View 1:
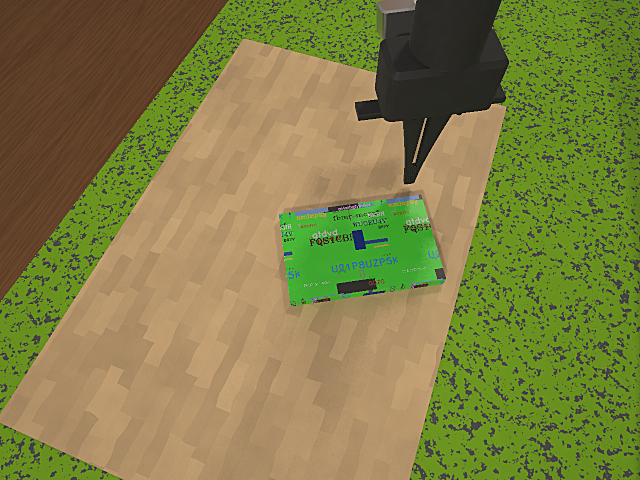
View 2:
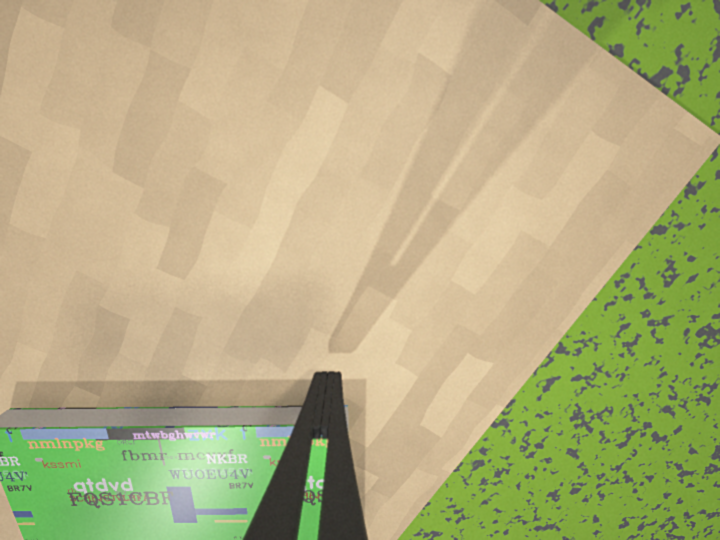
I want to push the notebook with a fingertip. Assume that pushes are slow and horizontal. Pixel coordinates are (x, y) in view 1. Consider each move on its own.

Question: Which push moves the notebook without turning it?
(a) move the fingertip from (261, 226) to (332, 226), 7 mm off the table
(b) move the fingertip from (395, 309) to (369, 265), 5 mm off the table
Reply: (b)

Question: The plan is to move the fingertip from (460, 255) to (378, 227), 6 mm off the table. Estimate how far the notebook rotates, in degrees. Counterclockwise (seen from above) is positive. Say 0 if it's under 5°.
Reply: 16

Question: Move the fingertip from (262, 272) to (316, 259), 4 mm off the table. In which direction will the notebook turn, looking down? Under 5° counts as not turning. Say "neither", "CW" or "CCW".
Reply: neither

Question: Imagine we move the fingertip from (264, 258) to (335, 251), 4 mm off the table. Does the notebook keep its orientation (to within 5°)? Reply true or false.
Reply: true

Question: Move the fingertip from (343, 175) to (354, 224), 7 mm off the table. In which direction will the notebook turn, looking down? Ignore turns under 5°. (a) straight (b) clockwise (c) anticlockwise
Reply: a

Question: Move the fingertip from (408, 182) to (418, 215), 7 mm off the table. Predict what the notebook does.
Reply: It slides, and turns clockwise by about 10° (seen from above).
